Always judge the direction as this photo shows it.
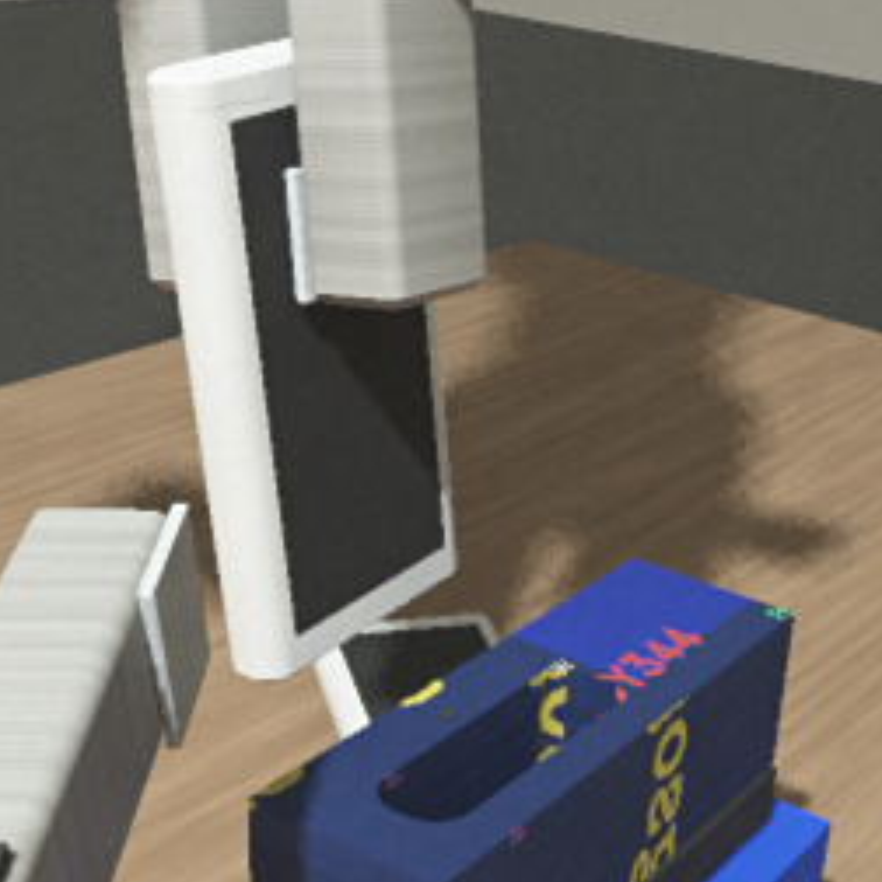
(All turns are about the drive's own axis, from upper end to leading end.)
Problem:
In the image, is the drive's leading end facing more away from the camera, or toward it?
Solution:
away
